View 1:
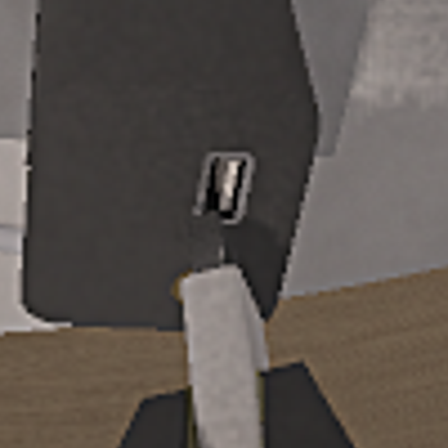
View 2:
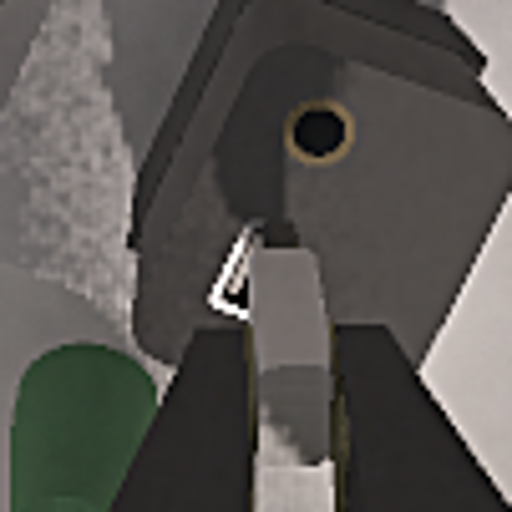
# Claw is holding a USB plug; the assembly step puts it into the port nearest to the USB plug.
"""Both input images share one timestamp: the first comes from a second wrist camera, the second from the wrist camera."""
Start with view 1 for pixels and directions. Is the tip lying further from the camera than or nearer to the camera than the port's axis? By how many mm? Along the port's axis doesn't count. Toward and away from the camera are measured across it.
Further, 4.1 mm
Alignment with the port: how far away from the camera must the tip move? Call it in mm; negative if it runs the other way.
-4.1
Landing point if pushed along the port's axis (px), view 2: (275, 245)
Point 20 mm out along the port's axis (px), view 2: (258, 328)
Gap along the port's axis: 6.3 mm
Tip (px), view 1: (213, 240)
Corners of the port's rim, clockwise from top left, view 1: (212, 157), (246, 158), (234, 219), (201, 218)
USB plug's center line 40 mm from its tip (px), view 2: (292, 400)
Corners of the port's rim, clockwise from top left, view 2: (254, 225), (288, 237), (250, 312), (217, 299)
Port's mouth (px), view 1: (223, 189)
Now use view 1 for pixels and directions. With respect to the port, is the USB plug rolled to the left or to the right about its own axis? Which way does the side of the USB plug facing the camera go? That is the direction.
Left
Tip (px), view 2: (278, 262)
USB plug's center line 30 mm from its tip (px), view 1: (235, 401)
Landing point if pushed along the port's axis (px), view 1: (210, 210)
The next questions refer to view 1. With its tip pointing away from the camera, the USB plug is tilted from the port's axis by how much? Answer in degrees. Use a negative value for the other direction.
0
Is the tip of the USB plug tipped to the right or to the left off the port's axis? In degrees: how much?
Left, 1 degree
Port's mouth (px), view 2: (252, 269)
